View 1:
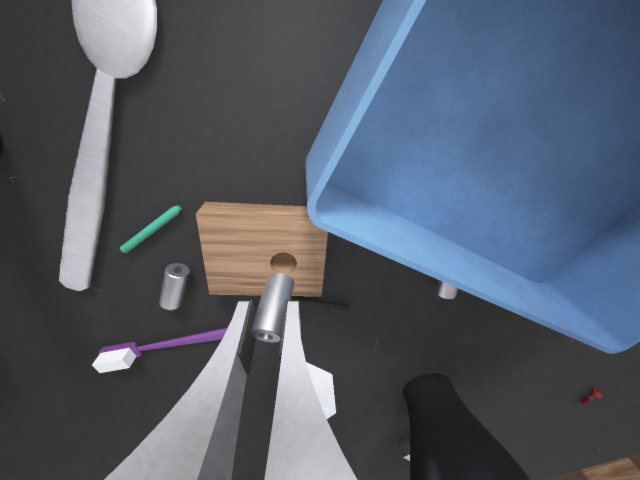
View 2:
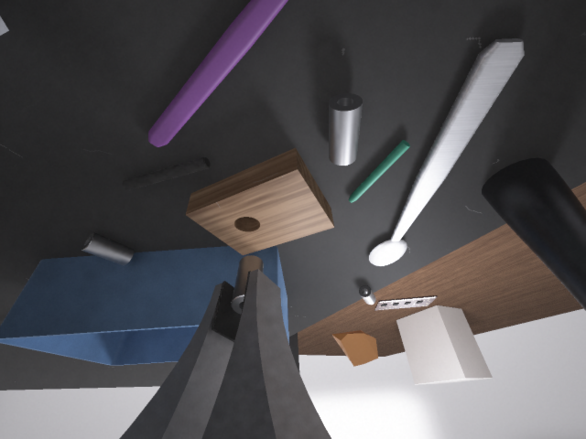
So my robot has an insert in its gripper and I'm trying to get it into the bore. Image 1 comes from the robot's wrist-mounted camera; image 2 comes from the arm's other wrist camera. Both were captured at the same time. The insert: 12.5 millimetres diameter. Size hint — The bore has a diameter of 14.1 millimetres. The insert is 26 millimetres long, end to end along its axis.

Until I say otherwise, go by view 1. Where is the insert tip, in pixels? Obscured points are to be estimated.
[280, 280]
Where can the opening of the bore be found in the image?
[283, 263]
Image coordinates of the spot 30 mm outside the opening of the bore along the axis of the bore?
[279, 303]
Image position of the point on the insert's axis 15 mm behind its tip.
[272, 311]
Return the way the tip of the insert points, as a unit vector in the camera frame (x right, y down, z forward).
[0.14, -0.75, 0.65]
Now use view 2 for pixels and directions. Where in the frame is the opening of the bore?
[247, 224]
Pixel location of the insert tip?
[251, 264]
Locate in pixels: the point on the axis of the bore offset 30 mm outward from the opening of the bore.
[243, 275]
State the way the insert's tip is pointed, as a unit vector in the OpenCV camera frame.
[-0.05, -0.52, 0.85]
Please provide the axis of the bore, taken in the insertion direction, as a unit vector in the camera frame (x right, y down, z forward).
[-0.05, -0.80, 0.60]
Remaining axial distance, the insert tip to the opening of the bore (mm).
22 mm
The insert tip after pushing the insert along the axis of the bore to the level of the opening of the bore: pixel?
[253, 229]
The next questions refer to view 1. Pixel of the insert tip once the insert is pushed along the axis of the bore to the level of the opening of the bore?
[283, 254]
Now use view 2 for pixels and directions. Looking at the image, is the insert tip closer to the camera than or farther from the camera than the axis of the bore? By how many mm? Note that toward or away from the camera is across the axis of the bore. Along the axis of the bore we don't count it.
5 mm farther
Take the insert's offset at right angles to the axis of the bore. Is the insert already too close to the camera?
No
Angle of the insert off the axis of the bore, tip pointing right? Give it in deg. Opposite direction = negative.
3
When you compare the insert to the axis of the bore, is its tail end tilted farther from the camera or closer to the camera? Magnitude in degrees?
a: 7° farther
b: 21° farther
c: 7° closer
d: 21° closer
d
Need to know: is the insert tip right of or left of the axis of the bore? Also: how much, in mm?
3 mm right
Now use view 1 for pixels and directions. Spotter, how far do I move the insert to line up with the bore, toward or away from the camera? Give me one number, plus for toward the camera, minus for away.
-6 mm
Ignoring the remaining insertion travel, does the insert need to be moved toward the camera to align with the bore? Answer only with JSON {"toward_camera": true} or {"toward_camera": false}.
{"toward_camera": false}
